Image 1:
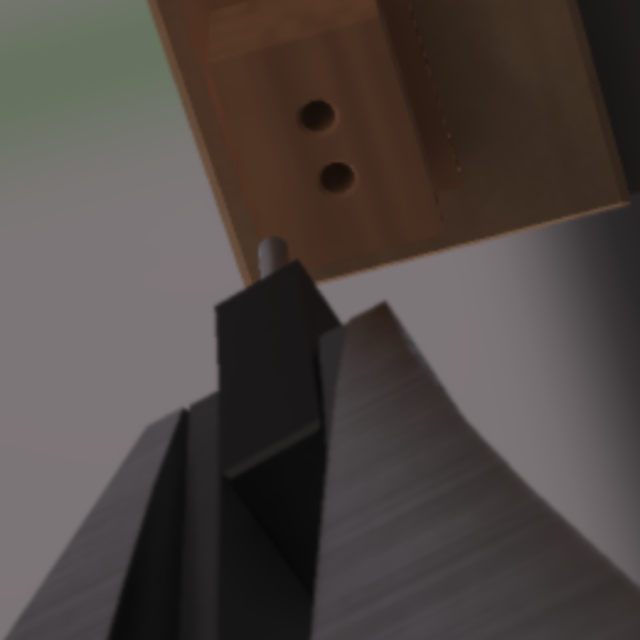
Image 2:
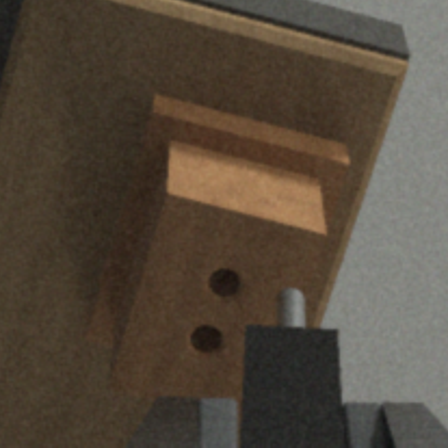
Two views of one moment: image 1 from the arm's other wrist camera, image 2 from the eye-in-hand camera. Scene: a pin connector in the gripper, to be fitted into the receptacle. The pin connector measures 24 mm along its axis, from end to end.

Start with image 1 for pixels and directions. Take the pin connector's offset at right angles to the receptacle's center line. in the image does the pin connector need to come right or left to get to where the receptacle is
right

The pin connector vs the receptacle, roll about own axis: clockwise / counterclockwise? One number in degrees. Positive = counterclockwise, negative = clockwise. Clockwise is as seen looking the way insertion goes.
15

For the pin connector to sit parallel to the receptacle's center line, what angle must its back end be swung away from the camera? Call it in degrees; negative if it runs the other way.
1

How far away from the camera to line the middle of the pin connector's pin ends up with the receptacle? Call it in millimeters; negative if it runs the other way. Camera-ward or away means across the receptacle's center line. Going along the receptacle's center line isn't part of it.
-5

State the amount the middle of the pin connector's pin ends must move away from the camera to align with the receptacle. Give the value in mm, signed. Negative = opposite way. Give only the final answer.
-5
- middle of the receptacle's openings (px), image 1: [327, 149]
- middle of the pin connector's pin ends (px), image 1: [293, 278]
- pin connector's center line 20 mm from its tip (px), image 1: [319, 479]
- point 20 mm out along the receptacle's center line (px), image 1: [345, 318]
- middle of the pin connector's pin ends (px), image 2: [288, 332]
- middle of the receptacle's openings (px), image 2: [215, 313]
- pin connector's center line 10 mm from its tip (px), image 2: [289, 420]
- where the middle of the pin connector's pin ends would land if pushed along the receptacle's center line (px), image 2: [284, 275]
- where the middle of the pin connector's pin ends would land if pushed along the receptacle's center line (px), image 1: [289, 218]

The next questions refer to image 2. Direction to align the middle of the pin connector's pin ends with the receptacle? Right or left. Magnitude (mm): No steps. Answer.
left, 5 mm

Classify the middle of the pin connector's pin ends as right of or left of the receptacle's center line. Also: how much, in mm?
right, 5 mm
